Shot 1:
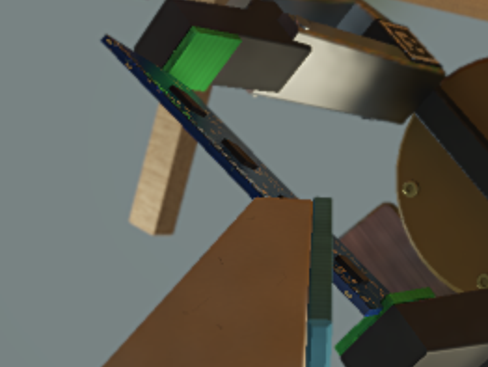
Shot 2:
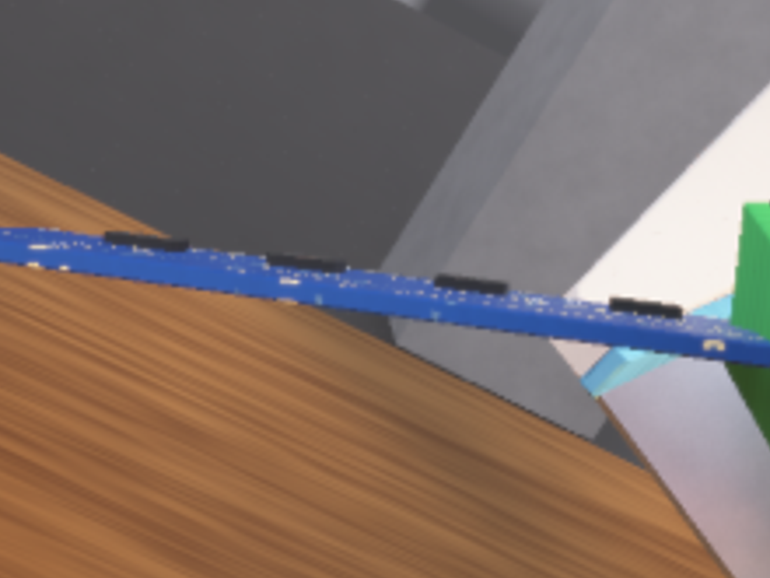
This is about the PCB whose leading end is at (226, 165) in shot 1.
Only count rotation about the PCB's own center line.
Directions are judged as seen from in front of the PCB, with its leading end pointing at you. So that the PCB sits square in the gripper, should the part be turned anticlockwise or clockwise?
clockwise
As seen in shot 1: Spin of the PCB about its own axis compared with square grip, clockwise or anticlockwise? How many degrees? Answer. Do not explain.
anticlockwise, 7°
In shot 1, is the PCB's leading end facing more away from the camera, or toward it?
toward
